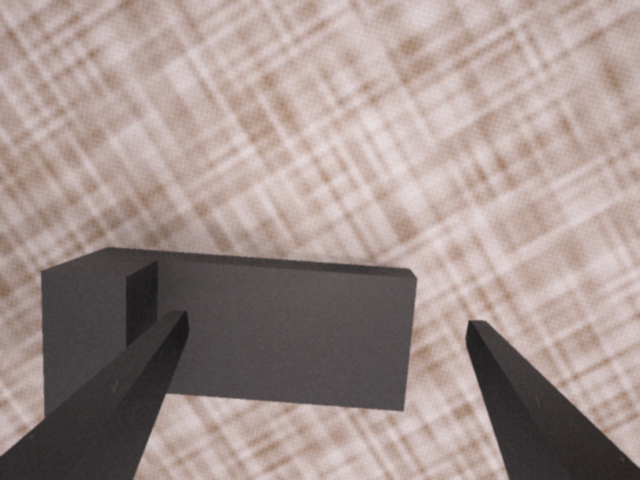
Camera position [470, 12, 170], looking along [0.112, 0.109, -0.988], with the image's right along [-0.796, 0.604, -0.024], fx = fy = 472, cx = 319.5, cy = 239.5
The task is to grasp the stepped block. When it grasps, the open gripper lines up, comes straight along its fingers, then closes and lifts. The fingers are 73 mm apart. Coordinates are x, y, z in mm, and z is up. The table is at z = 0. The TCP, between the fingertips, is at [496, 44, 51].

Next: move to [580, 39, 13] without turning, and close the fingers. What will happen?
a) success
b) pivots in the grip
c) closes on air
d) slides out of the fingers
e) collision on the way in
c

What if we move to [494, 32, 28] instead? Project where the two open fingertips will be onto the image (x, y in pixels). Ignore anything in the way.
[190, 264] and [427, 271]

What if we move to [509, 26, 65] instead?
[77, 312] and [391, 323]
